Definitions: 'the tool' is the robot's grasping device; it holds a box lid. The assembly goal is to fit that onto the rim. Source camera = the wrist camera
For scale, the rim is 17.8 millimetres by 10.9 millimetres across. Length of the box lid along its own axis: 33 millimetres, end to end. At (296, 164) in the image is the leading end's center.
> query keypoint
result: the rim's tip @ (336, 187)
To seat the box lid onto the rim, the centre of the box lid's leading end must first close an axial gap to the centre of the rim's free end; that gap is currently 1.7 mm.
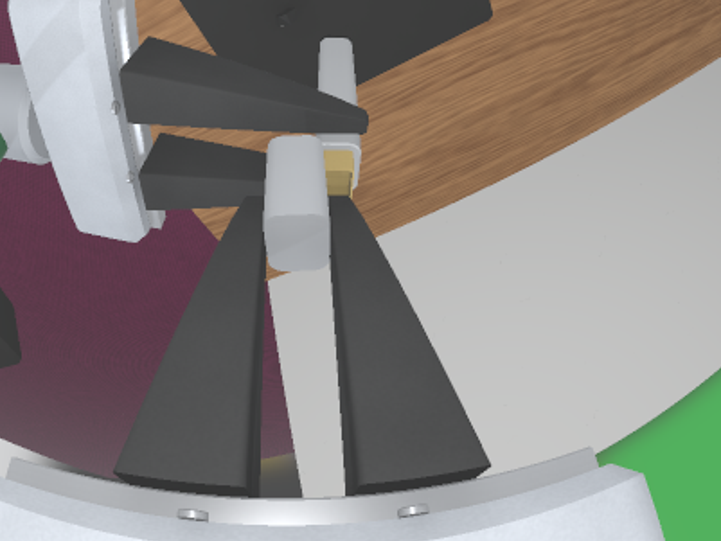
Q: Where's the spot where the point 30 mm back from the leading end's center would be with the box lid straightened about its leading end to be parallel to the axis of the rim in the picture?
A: (289, 237)
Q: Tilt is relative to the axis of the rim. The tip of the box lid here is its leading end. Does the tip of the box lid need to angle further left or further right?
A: Further right
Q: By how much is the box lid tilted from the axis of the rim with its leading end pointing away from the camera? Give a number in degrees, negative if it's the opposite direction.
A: 1
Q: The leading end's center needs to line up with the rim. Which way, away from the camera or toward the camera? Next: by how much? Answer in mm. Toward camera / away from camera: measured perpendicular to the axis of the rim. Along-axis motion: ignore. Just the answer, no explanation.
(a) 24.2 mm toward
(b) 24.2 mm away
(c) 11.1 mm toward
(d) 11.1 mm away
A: d
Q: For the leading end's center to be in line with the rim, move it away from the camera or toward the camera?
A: away
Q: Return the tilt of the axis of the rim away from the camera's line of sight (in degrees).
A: 44°
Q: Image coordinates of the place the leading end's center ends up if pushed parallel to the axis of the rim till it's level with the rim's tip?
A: (296, 161)
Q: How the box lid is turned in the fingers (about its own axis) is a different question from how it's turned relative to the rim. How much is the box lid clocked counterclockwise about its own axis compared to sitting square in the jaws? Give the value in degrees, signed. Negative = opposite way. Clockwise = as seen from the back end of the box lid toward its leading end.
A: 2
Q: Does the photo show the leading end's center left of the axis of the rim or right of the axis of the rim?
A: left
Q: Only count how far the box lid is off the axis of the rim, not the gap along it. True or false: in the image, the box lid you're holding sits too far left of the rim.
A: True
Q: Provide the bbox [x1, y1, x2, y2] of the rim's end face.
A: [320, 167, 354, 205]
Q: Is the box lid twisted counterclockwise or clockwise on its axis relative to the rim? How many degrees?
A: counterclockwise, 2°
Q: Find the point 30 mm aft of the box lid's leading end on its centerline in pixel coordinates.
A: (297, 236)
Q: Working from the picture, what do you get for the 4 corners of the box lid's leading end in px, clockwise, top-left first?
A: (266, 136), (322, 133), (322, 190), (272, 192)
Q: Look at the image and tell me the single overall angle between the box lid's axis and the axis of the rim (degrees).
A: 5°
